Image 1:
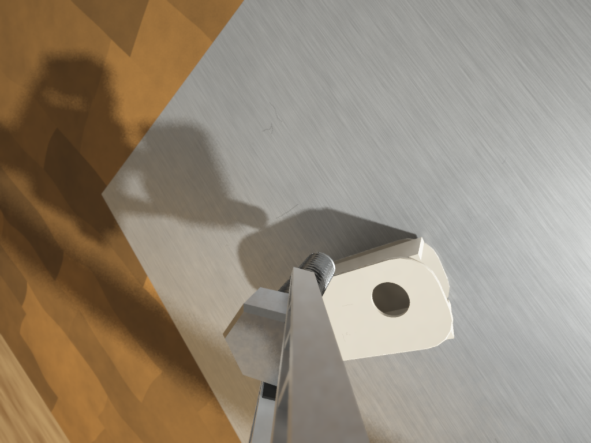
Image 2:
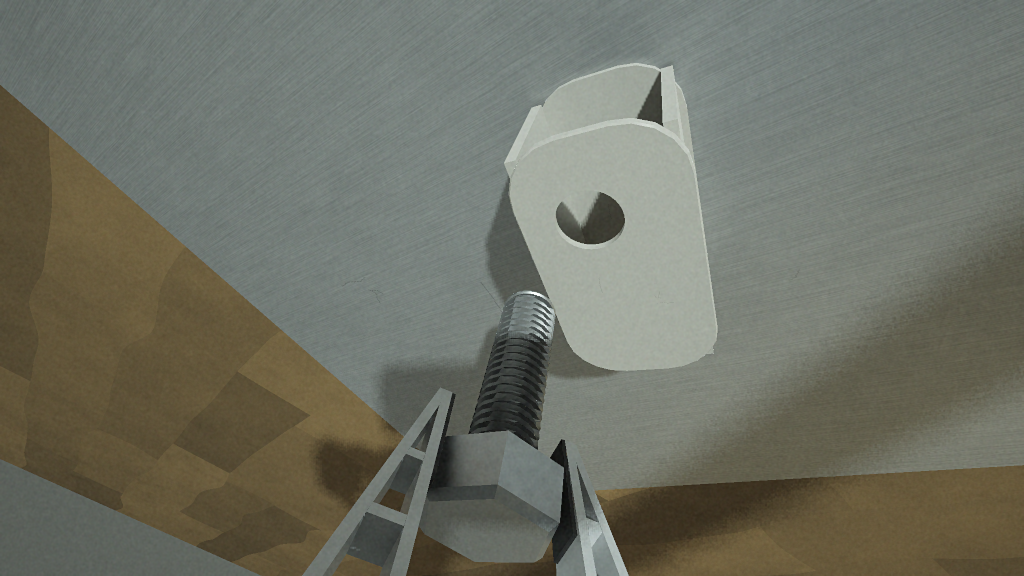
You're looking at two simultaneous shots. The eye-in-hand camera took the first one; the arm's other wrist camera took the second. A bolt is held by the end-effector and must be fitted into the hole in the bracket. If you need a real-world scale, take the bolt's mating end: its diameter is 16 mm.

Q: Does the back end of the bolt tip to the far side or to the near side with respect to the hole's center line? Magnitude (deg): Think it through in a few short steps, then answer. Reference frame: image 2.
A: If it were straight, the bolt would be seen about 46° from end-on
It's seen about 39° from end-on
Its back end leans 46 - 39 = 7° to the near side, so its tip points to the far side
Final answer: near side, 7 degrees
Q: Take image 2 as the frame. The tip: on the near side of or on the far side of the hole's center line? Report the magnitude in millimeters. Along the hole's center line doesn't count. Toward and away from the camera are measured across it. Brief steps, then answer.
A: Image 2: tip at (529, 310), hole at (589, 221)
Image 1: tip at (320, 266), hole at (389, 299)
Let g be the gap along the axis, d the offset away from image 2's camera, and s the offset to the right in image 2
s ≈ -9.9 mm
In image 2 it looks 28.5 mm out along the axis: 0.55 g + 0.83 d + 0.06 s = 28.5
In image 1 it looks -35.7 mm across the axis (right is positive): -0.98 d + 0.2 s = -35.7
Solving: g = 1.0 mm, d = 34.4 mm
Final answer: far side, 34.4 mm
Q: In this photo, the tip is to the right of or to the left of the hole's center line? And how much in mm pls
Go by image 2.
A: left, 9.9 mm
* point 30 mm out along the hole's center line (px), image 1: (378, 333)
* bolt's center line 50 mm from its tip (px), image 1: (282, 320)
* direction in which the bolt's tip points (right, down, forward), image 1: [0.33, -0.22, 0.92]
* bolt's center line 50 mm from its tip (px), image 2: (499, 457)
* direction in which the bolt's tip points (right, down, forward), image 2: [0.16, -0.58, 0.80]
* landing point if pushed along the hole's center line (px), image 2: (530, 308)
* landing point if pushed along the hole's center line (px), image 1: (320, 266)
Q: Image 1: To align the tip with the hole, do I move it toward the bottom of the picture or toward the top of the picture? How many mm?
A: down, 11.1 mm
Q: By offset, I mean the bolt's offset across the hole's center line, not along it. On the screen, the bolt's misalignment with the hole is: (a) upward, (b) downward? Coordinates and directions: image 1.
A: (a) upward
